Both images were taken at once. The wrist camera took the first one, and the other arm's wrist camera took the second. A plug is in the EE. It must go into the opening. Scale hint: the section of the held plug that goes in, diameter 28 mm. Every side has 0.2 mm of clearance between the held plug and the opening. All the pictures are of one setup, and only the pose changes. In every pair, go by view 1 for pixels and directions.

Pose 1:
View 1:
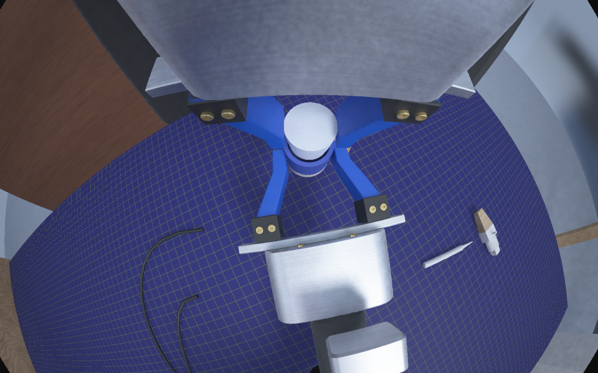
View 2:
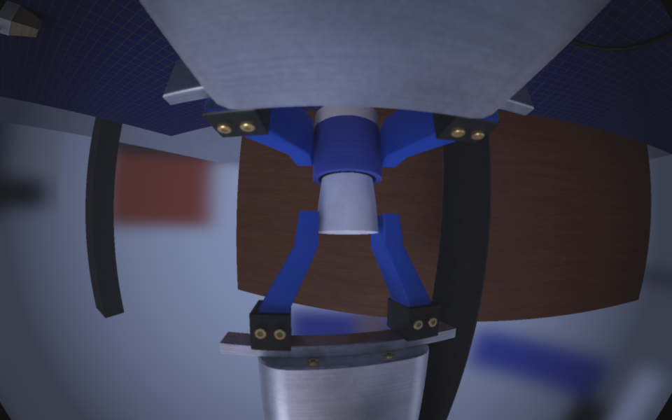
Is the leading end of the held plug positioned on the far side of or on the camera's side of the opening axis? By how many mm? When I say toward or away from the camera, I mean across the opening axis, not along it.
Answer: 0 mm
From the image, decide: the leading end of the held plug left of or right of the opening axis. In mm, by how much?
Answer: 0 mm
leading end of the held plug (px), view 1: [308, 141]
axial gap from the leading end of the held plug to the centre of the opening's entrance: 0 mm

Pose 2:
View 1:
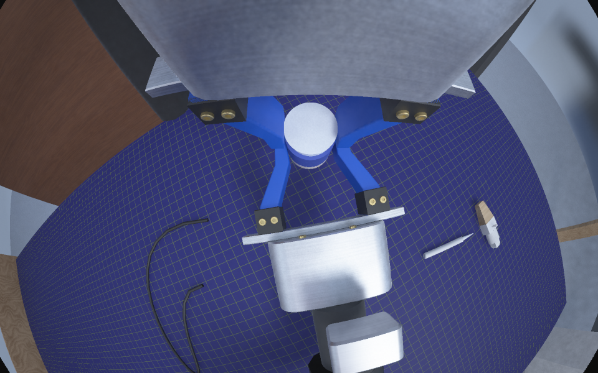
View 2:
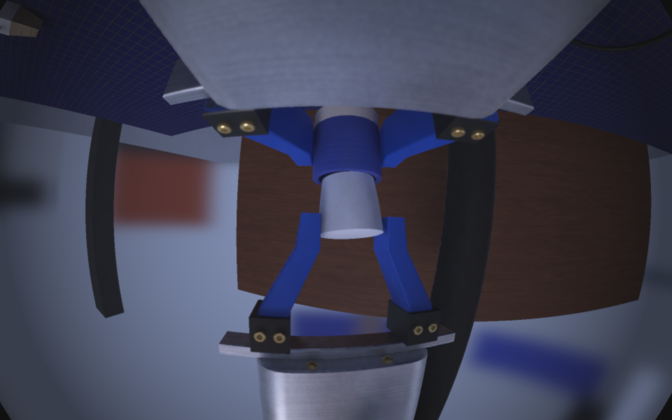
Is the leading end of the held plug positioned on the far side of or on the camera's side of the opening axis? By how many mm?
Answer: camera's side, 2 mm
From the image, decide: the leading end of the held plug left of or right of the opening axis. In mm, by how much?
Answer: 0 mm
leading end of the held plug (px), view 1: [310, 137]
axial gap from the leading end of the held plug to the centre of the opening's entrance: 1 mm

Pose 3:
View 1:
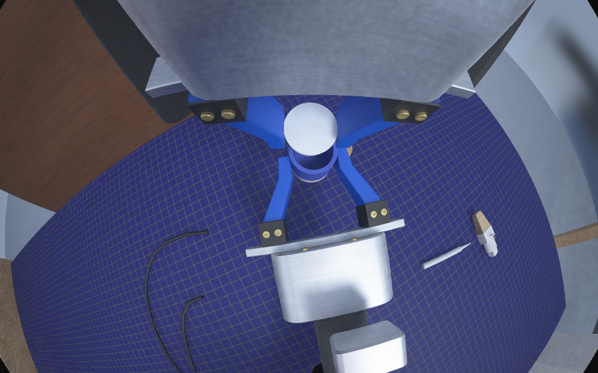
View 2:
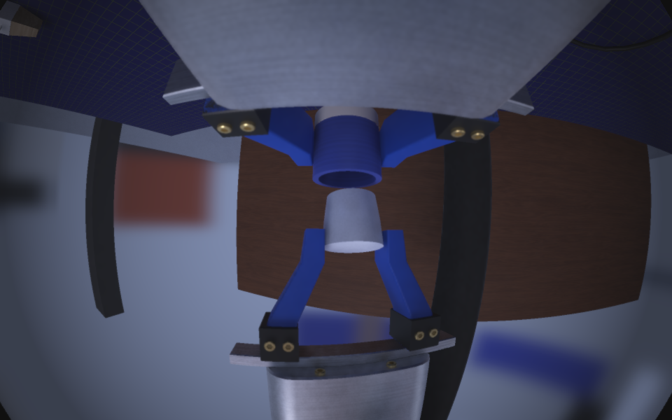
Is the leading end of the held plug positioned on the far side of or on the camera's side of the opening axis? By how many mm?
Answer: far side, 6 mm
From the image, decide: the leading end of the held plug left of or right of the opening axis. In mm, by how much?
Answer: left, 5 mm
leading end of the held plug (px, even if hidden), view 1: [308, 136]
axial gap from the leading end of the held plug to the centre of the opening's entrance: 8 mm

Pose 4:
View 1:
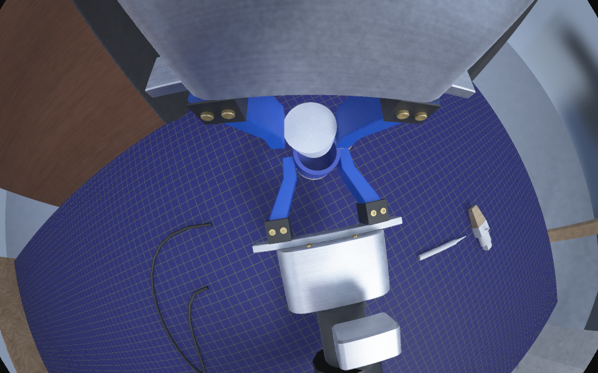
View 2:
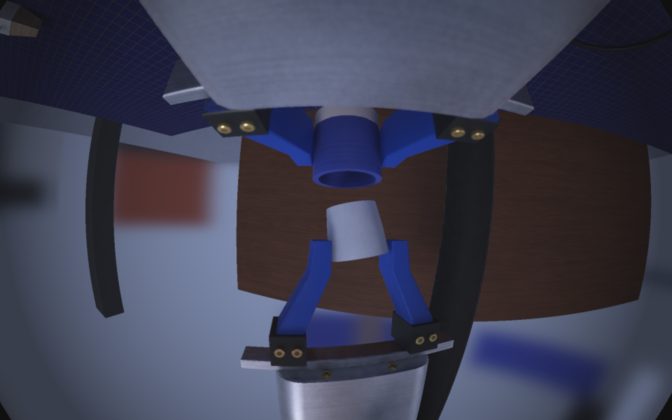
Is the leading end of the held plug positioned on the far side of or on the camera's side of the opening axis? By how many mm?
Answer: far side, 4 mm
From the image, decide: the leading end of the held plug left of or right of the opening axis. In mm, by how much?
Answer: left, 5 mm
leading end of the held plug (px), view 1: [313, 139]
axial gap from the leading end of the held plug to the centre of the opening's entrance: 12 mm
